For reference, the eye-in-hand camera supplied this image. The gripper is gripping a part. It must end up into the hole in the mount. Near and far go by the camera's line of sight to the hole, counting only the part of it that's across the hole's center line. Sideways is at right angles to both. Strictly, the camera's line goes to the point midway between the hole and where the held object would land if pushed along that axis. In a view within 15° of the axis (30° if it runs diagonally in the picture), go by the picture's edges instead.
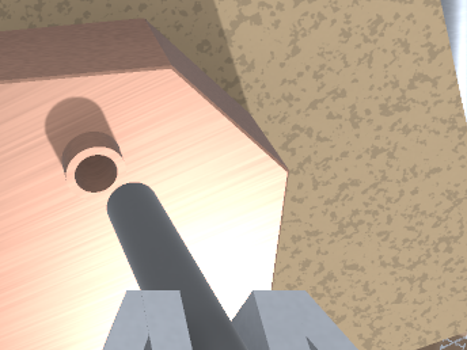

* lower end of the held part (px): (132, 206)
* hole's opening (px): (96, 173)
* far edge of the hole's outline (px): (101, 191)
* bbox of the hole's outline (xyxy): [74, 154, 117, 192]
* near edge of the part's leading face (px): (124, 183)
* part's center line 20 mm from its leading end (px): (167, 274)
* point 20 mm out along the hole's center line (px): (117, 242)
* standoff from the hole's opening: 25.3 mm
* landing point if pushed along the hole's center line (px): (102, 121)

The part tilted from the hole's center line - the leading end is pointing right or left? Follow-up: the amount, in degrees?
3 degrees left

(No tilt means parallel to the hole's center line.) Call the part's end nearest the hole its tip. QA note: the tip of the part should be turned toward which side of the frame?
Right

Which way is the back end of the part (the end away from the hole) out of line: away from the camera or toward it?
Toward it

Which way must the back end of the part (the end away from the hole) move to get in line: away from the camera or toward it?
Away from the camera

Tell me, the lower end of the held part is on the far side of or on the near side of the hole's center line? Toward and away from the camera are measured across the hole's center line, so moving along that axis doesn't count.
near side

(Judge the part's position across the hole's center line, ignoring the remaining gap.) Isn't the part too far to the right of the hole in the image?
Yes

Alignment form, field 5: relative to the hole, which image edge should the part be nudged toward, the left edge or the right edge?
Left edge
